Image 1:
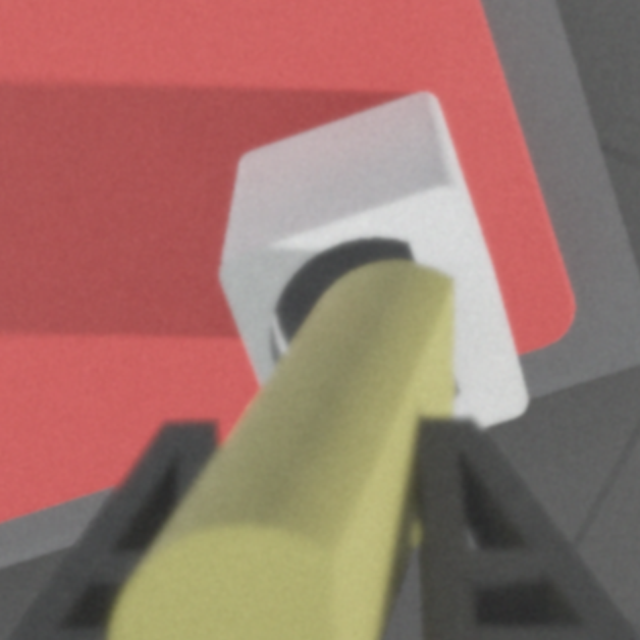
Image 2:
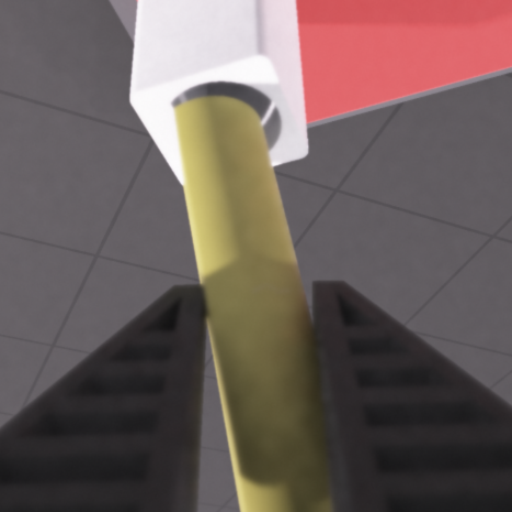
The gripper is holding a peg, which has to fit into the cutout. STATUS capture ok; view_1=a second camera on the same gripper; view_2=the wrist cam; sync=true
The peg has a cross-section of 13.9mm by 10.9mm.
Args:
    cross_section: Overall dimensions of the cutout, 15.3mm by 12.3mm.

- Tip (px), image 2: (208,136)
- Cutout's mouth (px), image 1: (374,337)
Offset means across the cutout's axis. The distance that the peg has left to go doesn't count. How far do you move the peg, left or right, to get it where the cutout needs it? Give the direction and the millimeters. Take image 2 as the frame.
1.8 mm right
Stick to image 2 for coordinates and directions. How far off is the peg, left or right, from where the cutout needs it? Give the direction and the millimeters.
1.8 mm left
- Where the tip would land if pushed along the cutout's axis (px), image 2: (208,123)
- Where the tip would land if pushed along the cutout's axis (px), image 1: (398,345)
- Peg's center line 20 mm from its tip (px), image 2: (234,264)
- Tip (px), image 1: (399,354)
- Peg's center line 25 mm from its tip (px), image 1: (349,459)
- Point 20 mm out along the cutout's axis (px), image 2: (223,248)
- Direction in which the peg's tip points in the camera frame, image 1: [0.23, -0.31, 0.92]
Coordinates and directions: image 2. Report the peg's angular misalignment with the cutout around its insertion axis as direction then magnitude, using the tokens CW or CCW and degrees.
CW 18
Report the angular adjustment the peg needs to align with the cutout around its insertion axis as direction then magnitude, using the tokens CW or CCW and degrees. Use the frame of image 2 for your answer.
CCW 18
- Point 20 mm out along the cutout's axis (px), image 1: (380,429)
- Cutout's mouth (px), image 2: (222,126)
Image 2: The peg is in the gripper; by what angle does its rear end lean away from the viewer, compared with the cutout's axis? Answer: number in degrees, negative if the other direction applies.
2
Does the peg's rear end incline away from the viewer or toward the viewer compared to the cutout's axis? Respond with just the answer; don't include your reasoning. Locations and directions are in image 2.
Away
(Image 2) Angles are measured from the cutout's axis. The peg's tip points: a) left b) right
a
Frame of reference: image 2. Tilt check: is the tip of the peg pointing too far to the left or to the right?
left
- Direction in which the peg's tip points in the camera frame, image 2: [-0.19, -0.81, 0.56]
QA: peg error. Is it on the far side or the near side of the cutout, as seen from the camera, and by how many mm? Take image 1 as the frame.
Far side, 0.7 mm
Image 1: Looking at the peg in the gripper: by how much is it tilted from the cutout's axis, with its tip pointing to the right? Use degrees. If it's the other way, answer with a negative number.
8
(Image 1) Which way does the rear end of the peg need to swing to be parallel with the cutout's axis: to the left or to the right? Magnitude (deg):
8 degrees right
